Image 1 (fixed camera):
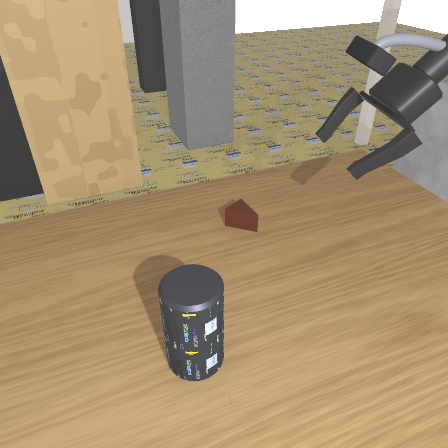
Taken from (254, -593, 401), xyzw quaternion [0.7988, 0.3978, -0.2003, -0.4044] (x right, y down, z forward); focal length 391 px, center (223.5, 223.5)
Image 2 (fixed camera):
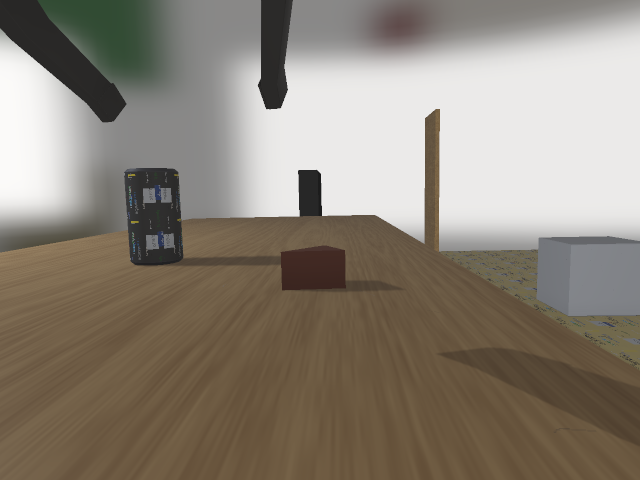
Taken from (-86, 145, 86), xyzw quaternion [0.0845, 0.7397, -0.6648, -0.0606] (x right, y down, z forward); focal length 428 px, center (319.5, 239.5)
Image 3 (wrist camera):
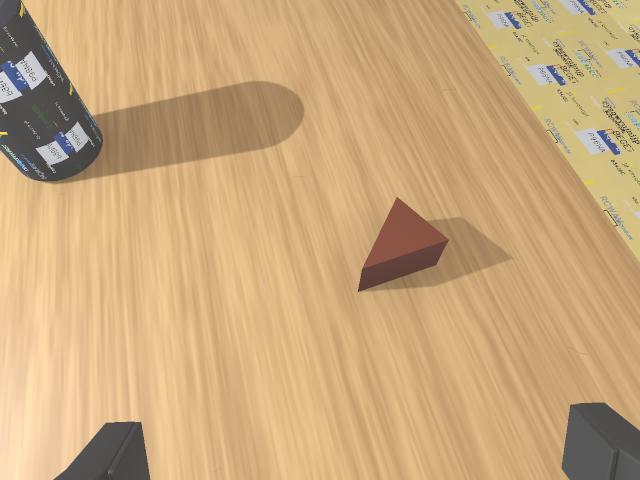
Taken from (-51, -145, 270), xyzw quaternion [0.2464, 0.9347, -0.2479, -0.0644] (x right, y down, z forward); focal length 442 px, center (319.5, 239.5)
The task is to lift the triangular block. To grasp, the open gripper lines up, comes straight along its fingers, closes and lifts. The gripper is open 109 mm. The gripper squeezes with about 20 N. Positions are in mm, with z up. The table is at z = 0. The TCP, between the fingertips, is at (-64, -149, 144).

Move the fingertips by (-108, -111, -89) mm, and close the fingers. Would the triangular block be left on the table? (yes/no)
yes

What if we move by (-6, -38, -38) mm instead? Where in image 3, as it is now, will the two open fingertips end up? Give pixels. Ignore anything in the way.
(165, 355) and (455, 344)

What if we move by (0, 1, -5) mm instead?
(154, 460) and (560, 443)
